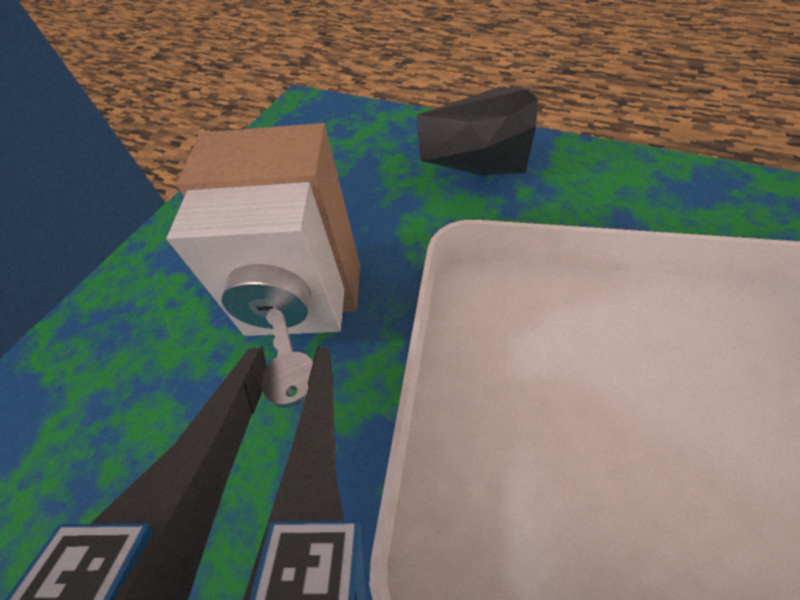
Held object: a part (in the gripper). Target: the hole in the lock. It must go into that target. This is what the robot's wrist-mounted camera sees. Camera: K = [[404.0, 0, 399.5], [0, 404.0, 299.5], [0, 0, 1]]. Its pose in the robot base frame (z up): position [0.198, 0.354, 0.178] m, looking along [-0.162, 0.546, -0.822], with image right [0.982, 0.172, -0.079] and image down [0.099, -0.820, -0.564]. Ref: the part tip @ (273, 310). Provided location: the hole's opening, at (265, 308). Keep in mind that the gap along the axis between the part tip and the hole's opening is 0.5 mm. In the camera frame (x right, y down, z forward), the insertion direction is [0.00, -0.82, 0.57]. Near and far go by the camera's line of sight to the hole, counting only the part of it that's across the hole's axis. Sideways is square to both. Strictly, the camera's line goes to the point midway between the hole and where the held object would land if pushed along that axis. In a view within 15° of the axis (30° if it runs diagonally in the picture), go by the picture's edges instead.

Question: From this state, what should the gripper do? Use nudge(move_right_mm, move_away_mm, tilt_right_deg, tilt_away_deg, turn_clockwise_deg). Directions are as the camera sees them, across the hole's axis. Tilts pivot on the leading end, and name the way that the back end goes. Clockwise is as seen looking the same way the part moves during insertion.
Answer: nudge(-2.9, 0.2, -18, 11, 3)

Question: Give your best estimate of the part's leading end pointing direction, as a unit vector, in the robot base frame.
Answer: [-0.52, 0.85, -0.03]

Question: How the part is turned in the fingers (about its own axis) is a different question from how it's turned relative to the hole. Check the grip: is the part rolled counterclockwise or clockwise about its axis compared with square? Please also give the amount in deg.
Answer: Can't tell exactly from this view: somewhere between 4.0 degrees clockwise and 24.0 degrees counterclockwise. A closer look or another angle would help.

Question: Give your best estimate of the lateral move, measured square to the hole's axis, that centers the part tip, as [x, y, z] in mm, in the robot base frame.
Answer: [-2.7, -0.5, 1.1]

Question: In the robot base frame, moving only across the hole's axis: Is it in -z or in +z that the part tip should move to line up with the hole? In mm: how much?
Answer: +z, 1.1 mm

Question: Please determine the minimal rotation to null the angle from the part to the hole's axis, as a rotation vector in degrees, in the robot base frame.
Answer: [2, 0, -21]
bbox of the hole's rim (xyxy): [255, 305, 275, 310]
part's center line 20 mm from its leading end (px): (283, 353)
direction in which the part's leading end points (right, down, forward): [-0.36, -0.74, 0.57]
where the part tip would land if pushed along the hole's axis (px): (273, 309)
